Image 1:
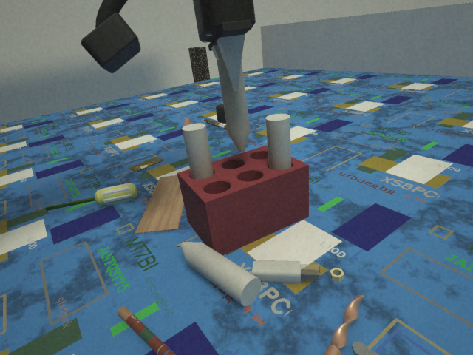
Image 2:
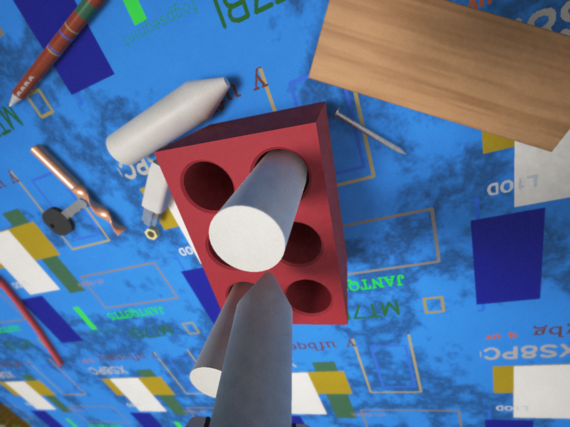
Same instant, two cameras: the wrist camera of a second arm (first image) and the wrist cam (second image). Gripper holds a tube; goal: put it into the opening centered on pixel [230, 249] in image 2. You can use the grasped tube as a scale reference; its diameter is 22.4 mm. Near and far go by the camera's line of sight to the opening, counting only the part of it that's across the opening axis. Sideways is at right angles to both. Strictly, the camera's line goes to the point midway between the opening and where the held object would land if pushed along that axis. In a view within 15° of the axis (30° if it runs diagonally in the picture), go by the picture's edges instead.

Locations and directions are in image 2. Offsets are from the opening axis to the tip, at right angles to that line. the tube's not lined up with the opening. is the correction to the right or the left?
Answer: to the left
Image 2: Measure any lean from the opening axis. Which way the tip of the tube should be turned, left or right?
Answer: It should be turned to the right.
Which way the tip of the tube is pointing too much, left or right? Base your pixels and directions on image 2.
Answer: It points too much to the left.
